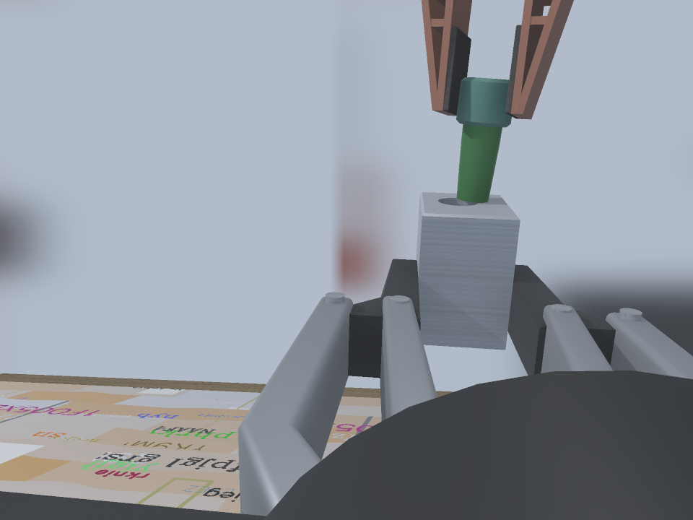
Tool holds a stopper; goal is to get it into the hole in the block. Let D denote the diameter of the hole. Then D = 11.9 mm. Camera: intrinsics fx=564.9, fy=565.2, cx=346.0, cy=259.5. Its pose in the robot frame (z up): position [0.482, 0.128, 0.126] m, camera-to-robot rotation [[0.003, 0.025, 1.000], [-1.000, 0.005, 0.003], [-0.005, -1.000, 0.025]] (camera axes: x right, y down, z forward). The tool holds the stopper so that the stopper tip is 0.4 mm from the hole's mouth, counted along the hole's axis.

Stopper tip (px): (472, 199)
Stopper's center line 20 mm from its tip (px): (481, 132)
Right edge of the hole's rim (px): (478, 202)
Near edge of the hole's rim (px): (457, 205)
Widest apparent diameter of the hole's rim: 40 px
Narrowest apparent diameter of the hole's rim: 8 px
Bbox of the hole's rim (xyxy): [438, 197, 478, 205]
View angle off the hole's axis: 79°
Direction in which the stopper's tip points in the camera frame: [-0.07, 0.95, 0.30]
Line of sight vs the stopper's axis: 80°
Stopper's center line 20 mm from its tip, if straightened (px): (478, 132)
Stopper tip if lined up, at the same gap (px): (458, 200)
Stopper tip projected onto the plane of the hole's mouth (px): (472, 200)

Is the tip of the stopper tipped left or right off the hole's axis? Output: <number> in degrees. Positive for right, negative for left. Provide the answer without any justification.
-3

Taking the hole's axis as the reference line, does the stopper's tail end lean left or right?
Right

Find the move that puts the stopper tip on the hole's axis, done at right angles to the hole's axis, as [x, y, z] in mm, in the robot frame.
[-1.8, 4.7, -0.5]

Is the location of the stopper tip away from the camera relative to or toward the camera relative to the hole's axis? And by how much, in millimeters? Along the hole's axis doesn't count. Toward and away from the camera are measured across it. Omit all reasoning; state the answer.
2.8 mm away

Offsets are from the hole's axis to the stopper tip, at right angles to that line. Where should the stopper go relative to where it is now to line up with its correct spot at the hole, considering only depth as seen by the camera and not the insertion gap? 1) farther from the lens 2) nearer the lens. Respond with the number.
2

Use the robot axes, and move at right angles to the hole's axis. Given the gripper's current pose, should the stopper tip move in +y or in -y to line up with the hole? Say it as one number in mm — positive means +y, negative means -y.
+4.7

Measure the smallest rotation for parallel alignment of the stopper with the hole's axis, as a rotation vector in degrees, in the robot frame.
[-3, 0, -1]
